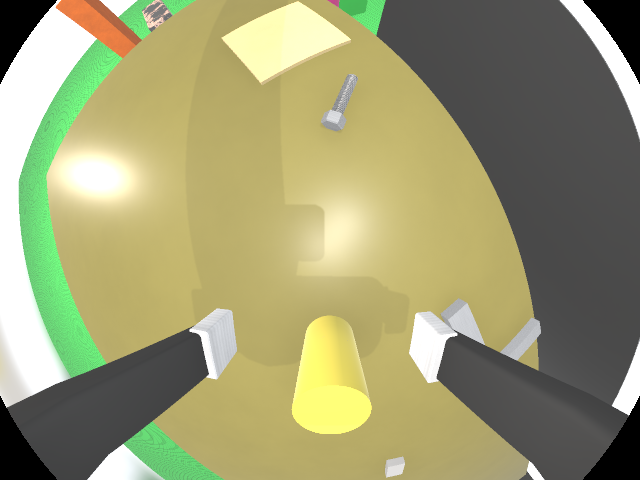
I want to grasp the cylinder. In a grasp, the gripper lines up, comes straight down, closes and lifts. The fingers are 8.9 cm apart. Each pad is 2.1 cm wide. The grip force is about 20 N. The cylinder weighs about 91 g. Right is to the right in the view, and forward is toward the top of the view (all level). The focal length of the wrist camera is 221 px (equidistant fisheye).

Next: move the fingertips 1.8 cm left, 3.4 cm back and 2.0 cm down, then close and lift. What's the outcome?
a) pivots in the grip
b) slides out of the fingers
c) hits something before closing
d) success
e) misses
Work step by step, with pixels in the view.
Open fingertips: [227, 360] and [365, 368]
Their height above the table: 4.8 cm
Way in: clear.
The fingers overlap it by 3.6 cm from their tips.
Width at the pads: 3.8 cm
Once gripped, the pads press on it head-on.
Weight: about 91 g
Center of mass: [330, 366], 0.3 cm horizontally from the middle of where it's gripped
The pads can hold that.
Answer: d
